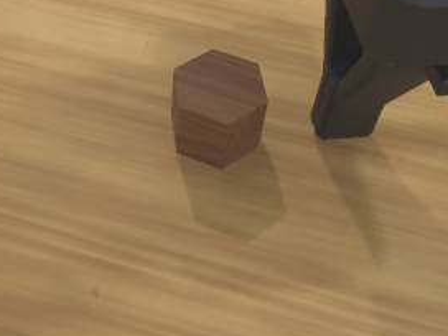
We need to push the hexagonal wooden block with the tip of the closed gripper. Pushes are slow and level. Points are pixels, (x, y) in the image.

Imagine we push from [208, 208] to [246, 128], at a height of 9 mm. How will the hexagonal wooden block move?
It slides, and turns counterclockwise by about 40° (seen from above).
